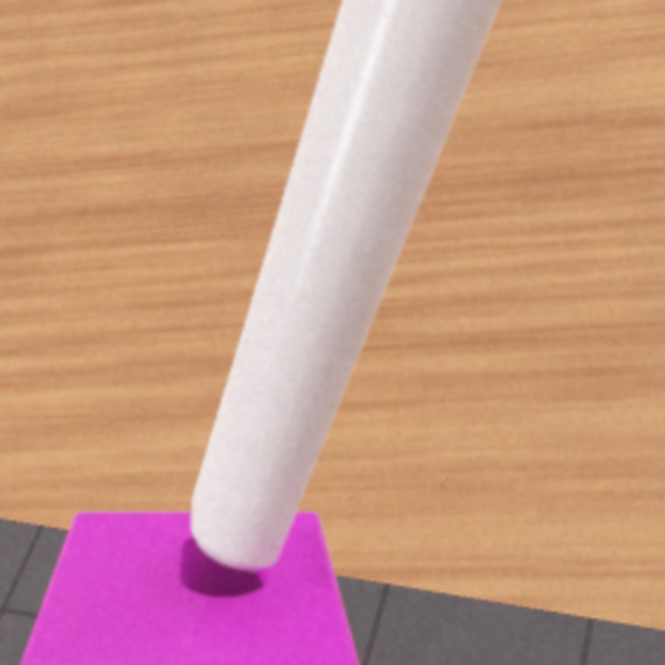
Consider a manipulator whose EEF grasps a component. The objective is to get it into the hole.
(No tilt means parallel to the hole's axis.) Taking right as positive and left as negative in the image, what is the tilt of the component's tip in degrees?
-19°
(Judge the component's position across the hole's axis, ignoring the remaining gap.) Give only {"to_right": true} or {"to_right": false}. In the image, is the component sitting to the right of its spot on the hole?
{"to_right": true}
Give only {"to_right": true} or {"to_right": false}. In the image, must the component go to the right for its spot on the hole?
{"to_right": false}
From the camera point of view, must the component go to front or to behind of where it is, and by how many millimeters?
To behind, 2.8 mm
